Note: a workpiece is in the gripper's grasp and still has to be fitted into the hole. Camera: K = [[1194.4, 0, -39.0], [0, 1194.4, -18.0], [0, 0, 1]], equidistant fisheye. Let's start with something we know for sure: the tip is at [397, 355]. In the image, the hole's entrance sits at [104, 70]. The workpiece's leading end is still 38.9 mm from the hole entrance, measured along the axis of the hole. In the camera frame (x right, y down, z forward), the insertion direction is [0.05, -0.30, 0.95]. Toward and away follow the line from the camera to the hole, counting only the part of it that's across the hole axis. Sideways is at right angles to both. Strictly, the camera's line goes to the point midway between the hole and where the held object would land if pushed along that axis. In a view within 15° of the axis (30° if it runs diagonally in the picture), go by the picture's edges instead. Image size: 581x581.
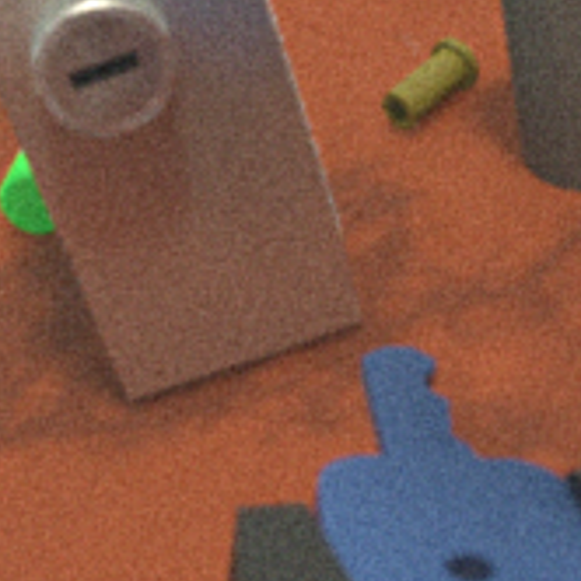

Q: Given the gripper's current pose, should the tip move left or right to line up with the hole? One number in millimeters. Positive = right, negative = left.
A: -22

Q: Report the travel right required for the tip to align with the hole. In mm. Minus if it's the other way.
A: -22

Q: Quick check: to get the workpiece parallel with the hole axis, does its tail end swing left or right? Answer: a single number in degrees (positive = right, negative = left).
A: 5

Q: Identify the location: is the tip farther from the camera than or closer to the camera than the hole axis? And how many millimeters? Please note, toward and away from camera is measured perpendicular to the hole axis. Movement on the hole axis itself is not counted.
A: 27 mm farther

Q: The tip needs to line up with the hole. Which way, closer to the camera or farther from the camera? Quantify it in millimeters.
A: 27 mm closer

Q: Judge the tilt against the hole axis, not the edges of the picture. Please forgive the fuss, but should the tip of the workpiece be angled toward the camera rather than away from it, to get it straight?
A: Yes

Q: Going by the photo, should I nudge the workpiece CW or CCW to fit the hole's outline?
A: Nudge it 22° CCW.

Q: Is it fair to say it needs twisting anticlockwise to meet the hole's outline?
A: Yes

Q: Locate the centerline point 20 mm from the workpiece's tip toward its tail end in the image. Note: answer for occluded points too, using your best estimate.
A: [425, 443]

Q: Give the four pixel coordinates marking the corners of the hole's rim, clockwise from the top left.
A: [66, 74], [134, 49], [141, 67], [73, 91]

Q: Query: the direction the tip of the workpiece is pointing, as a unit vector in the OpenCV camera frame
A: [0.21, -0.12, 0.97]

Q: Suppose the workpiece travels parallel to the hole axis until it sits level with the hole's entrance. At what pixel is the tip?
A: [320, 190]
